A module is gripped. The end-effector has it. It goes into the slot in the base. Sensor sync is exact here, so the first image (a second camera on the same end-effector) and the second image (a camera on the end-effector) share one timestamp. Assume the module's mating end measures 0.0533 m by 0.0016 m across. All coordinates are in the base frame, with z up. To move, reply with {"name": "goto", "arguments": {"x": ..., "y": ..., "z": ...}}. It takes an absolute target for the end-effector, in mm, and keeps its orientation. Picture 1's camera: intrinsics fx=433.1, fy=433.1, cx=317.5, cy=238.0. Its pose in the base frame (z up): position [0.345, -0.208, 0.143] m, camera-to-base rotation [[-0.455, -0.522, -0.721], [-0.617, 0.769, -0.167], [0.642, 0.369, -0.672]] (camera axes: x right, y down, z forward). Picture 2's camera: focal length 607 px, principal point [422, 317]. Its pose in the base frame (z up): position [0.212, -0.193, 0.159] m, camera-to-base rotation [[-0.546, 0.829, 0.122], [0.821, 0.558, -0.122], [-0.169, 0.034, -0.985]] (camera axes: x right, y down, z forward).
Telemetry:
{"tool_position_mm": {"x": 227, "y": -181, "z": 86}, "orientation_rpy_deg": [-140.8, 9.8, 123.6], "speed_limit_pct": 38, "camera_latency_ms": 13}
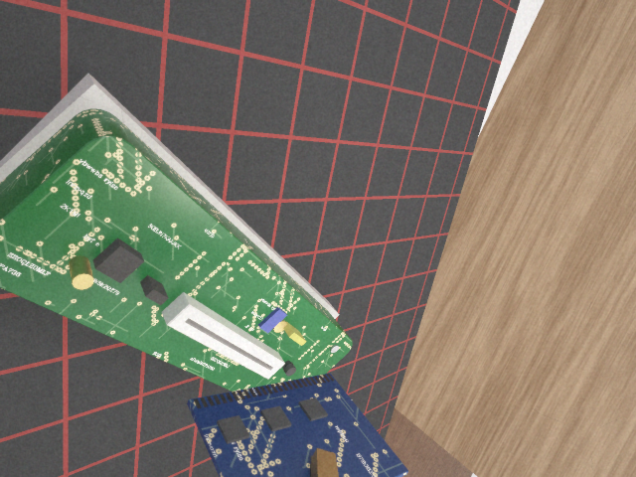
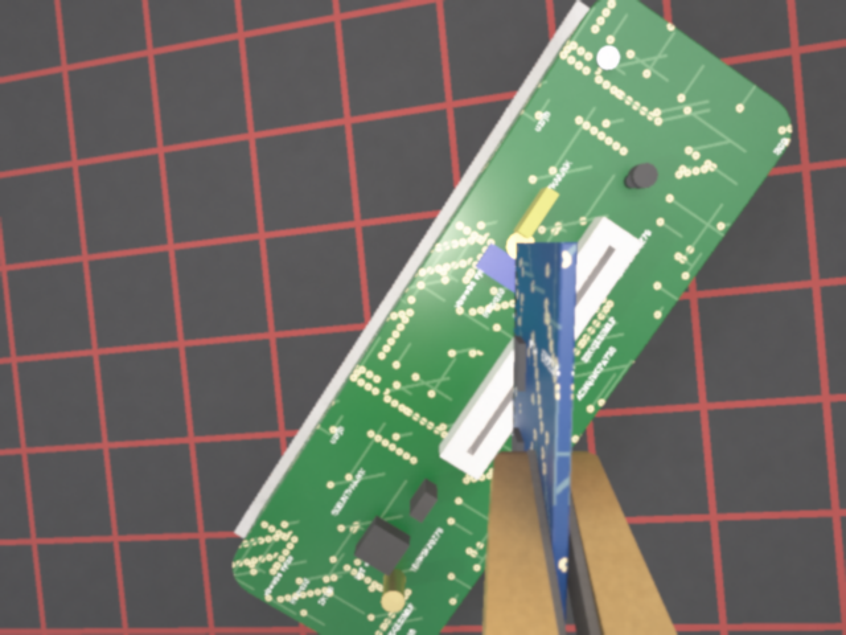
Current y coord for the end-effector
-181 mm
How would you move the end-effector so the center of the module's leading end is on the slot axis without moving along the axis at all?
{"name": "goto", "arguments": {"x": 220, "y": -175, "z": 85}}
